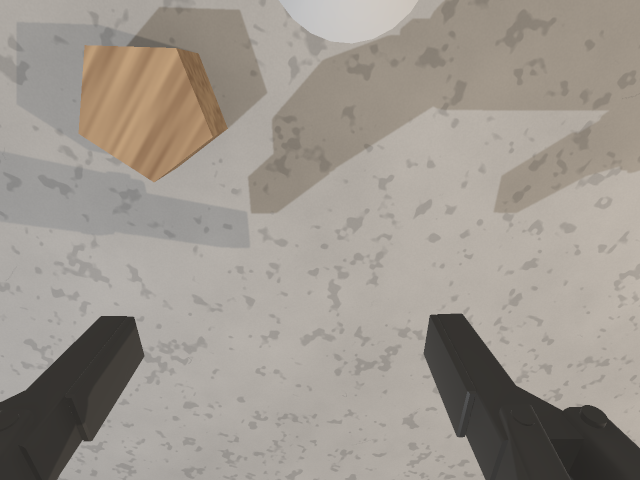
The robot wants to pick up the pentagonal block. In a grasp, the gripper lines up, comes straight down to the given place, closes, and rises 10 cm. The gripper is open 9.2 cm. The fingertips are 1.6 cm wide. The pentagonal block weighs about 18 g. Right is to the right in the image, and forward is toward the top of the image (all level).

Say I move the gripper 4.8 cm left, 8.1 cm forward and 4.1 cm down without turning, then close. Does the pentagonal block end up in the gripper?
Yes

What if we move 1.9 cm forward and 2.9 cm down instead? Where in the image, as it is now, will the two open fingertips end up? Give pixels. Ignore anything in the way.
(164, 243) and (410, 242)

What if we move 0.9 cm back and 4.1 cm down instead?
(187, 289) and (396, 288)
